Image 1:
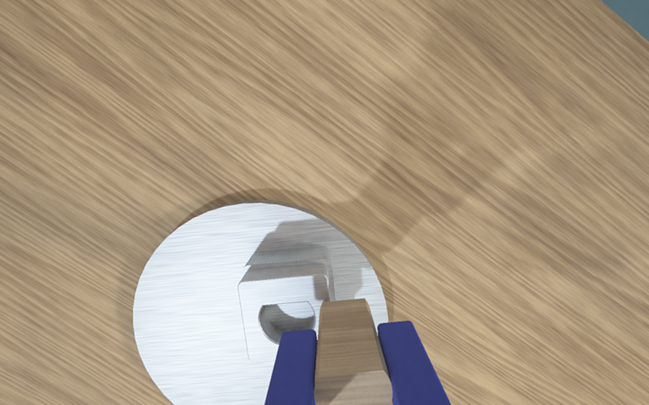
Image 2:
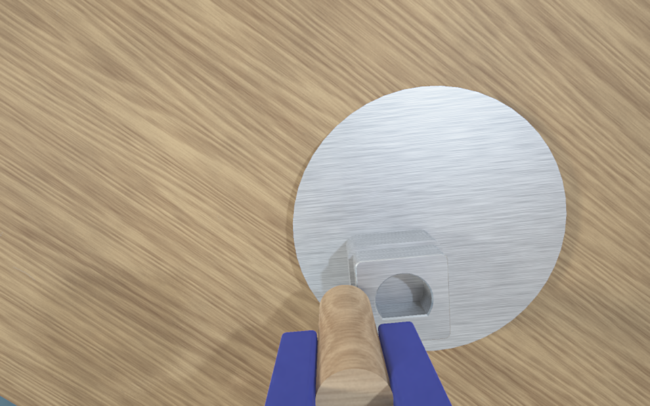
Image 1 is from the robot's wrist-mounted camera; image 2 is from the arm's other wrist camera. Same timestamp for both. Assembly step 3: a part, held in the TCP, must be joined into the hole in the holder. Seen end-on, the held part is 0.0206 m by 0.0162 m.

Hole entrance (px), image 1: [287, 319]
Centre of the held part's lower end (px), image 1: [345, 313]
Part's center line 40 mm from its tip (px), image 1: [351, 377]
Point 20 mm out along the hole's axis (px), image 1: [280, 349]
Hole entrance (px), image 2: [403, 301]
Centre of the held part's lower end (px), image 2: [345, 308]
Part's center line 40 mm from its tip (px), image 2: [352, 383]
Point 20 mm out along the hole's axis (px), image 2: [416, 328]
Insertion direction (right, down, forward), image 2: [0.01, -0.17, 0.99]
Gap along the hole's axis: 0.5 mm
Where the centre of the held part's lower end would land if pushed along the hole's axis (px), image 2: [345, 307]
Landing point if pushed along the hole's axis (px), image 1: [344, 313]
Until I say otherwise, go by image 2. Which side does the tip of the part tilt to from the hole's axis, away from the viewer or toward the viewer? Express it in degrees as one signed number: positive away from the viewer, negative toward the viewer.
-3
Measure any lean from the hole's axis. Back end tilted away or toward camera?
away
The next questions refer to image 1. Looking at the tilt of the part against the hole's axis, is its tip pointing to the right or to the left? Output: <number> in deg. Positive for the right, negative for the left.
0
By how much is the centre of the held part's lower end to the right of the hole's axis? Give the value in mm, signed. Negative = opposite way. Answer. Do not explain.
23.2
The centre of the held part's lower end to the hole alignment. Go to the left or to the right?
Left
